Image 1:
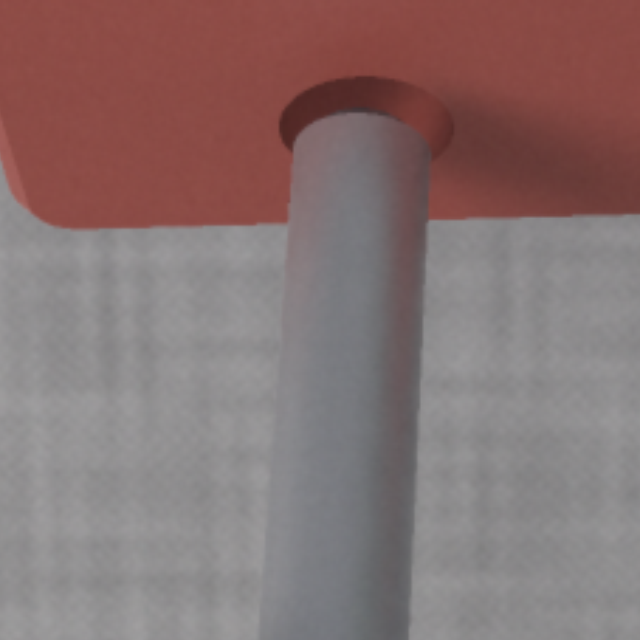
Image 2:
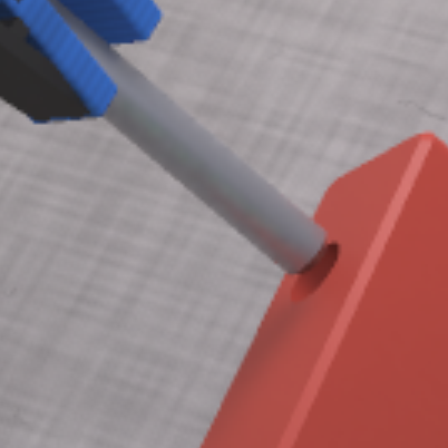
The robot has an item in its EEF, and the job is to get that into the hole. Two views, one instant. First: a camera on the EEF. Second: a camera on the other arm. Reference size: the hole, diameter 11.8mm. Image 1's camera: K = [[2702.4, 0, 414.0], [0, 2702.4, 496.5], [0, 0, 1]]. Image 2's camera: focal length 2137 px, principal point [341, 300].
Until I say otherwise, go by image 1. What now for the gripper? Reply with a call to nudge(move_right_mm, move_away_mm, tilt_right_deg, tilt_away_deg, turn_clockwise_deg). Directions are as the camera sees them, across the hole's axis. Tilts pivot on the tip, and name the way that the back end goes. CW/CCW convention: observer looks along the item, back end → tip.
nudge(0.2, 2.7, 2, 0, 0)
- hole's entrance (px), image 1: [366, 128]
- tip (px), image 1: [363, 133]
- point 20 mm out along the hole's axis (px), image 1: [363, 387]
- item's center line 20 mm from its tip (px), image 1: [347, 397]
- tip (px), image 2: [314, 258]
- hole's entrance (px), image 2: [315, 272]
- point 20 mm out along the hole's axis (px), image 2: [219, 196]
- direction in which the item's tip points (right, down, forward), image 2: [0.72, 0.61, 0.32]
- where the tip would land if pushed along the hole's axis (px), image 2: [324, 267]
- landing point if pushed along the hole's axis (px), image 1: [363, 104]
